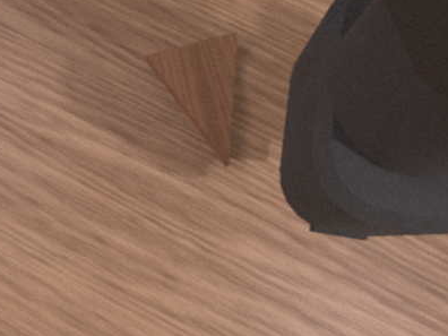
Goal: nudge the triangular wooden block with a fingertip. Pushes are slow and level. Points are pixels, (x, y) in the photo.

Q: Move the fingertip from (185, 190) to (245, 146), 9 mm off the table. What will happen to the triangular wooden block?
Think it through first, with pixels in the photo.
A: In the photo, it goes mostly right.
The center of mass is at (203, 85).
The push's line passes below the center of mass.
Pushing right, below the center of mass, turns it counterclockwise.
Answer: It slides, and turns counterclockwise by about 25° (seen from above).
